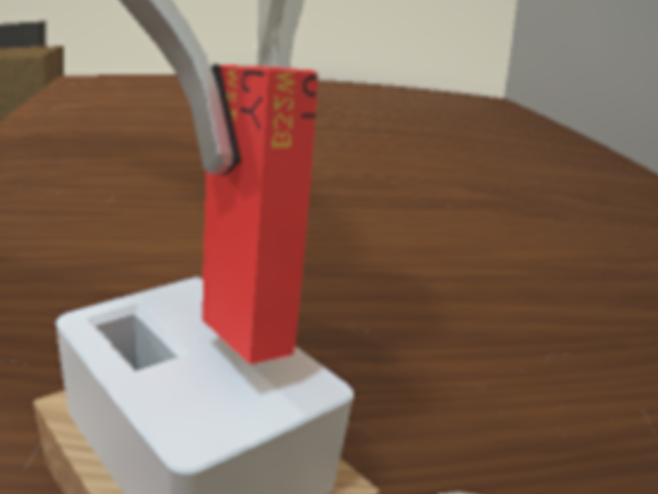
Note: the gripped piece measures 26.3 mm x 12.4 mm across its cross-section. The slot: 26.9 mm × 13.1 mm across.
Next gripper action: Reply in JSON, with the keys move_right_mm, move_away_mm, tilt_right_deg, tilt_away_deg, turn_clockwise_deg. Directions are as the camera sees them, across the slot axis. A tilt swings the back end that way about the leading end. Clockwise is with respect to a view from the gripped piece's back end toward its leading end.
{"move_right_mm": -29.4, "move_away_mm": 14.0, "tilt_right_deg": -1, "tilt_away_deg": -7, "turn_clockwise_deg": -7}

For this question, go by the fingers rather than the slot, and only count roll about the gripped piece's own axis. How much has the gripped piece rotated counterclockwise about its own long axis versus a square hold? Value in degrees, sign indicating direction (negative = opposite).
0

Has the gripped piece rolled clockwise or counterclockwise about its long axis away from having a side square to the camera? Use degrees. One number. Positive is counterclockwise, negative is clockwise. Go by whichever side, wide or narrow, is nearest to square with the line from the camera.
31

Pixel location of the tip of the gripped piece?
[245, 339]

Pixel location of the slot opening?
[135, 335]

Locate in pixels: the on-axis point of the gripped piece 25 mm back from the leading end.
[251, 244]

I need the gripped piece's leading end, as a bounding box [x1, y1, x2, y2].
[204, 317, 290, 364]

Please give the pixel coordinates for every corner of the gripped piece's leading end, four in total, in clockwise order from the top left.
[204, 323], [241, 317], [290, 356], [250, 364]

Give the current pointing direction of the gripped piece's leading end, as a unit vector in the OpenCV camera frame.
[-0.05, 0.93, 0.36]

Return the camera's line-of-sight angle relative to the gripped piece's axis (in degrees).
64

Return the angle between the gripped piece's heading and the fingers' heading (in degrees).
31

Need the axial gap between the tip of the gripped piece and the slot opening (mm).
8

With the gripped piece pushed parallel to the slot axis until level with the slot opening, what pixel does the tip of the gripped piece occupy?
[243, 364]

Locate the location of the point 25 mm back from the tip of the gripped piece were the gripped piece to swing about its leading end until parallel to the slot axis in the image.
[251, 249]
